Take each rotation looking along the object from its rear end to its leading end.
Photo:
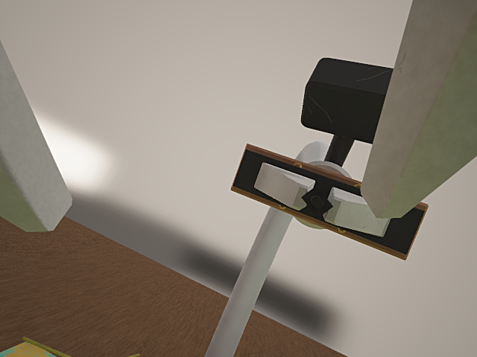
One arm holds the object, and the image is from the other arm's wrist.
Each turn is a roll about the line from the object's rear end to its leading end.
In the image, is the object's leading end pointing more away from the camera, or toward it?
Toward
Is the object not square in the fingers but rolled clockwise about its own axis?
No
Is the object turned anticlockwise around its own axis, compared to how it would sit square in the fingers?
Yes
